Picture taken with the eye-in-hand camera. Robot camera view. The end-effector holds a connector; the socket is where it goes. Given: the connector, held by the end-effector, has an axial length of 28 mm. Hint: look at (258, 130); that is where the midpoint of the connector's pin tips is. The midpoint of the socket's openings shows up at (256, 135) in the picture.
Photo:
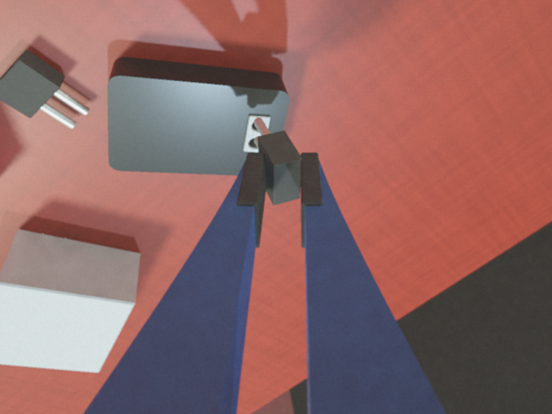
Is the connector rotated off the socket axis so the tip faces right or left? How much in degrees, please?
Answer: left, 10 deg

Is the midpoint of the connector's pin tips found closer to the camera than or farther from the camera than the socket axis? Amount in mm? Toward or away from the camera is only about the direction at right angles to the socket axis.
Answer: closer, 11.0 mm

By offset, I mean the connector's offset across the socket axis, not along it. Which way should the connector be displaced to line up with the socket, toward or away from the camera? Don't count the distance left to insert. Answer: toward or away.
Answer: away

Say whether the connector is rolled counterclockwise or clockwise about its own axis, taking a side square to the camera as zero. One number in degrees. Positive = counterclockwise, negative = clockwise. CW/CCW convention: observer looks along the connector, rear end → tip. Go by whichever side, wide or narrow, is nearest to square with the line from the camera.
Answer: -22

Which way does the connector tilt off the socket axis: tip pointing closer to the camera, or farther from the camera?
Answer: closer

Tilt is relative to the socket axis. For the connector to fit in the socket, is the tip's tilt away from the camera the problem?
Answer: No

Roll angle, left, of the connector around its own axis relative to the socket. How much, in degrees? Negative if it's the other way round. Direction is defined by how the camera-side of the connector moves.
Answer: 11

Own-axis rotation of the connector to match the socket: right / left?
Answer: right

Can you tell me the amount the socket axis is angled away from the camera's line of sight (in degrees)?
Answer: 34 deg

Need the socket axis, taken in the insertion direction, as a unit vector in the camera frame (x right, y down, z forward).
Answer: [-0.20, -0.56, 0.80]

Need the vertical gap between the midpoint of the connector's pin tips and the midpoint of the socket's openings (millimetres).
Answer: 13.5 mm

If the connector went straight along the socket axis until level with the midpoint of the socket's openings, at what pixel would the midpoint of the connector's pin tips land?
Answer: (253, 110)
